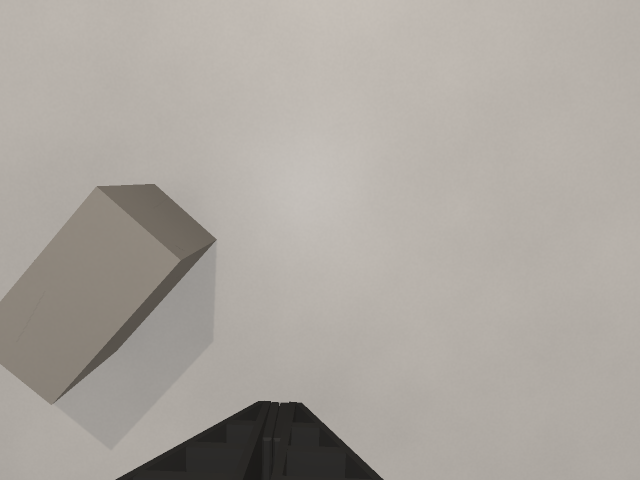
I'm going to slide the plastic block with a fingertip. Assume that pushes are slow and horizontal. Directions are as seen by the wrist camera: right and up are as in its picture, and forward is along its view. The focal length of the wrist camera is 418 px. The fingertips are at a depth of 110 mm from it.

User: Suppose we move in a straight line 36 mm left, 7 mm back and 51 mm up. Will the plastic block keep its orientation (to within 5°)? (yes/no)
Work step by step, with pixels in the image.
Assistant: The push goes from (279, 430) to (131, 235).
In the image, it goes mostly up.
The center of mass is at (108, 283). Projected to the push's height, it's at (116, 279).
The push's line passes right of the center of mass.
Pushing up, right of the center of mass, turns it counterclockwise.
Answer: no
